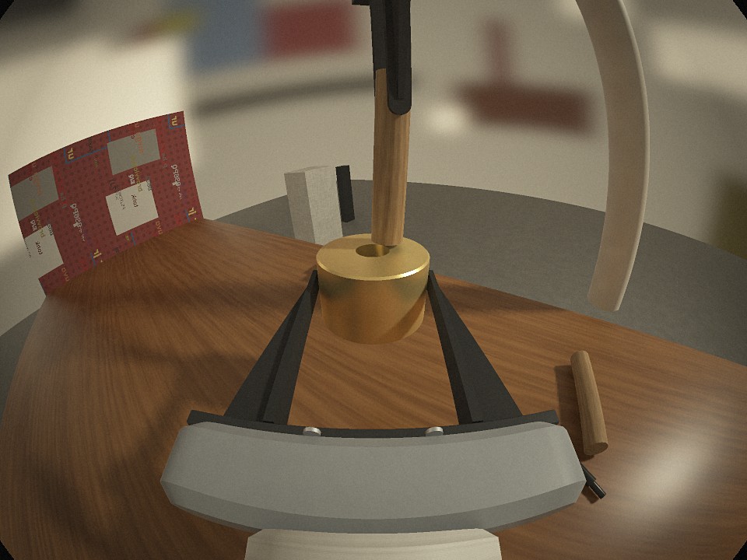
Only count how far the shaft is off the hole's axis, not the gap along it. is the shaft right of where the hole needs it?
yes
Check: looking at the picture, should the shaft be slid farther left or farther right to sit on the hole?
Farther left
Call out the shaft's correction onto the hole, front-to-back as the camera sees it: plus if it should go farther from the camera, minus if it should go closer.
-9.1 mm
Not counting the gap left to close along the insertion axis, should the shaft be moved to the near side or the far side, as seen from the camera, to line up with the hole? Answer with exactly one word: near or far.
near
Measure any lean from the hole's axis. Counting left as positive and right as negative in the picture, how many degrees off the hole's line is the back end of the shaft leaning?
-2°
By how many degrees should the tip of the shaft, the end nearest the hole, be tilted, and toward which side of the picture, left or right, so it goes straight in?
2° to the right
